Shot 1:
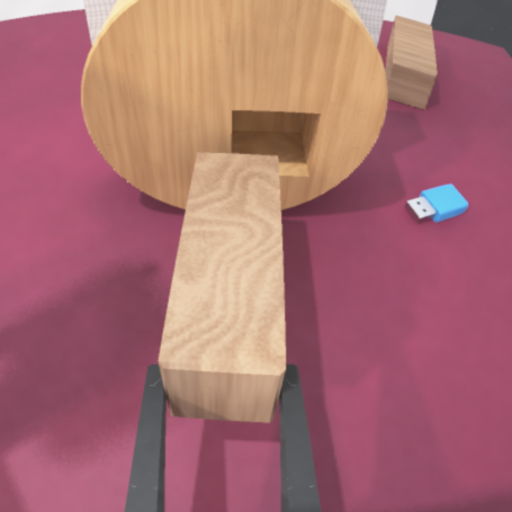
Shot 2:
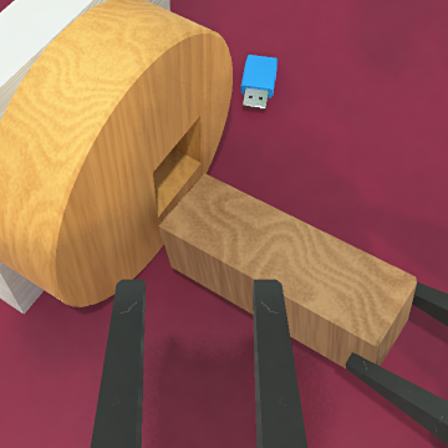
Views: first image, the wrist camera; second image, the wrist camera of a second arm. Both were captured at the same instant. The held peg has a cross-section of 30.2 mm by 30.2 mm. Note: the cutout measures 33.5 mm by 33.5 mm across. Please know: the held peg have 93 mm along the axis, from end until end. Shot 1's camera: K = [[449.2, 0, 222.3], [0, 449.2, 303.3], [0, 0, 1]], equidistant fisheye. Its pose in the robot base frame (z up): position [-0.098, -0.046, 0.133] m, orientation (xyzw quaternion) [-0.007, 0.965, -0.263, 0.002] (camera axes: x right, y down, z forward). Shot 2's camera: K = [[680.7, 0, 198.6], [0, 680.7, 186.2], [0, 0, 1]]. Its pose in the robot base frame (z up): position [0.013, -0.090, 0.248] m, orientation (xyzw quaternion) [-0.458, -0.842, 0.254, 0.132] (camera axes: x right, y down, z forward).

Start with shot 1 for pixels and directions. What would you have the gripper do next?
Tilt the held peg's rear end 2° to the right and 9° away from the viewer, pivoting on its tip. Shift the held peg 15 mm to the right and 9 mm toward the viewer. Then push it straight in.
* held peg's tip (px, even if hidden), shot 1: (236, 184)
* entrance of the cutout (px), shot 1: (273, 145)
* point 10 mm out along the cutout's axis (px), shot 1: (274, 161)
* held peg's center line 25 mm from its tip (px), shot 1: (233, 225)
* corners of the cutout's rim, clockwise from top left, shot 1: (231, 110), (320, 113), (308, 176), (230, 174)
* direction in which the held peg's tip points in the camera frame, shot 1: [0.06, -0.78, 0.62]
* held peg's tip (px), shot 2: (185, 219)
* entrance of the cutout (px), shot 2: (178, 167)
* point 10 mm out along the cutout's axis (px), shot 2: (199, 178)
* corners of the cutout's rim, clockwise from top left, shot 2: (200, 115), (201, 163), (158, 217), (152, 172)
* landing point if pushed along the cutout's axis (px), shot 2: (160, 205)
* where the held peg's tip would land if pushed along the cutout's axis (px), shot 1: (236, 163)
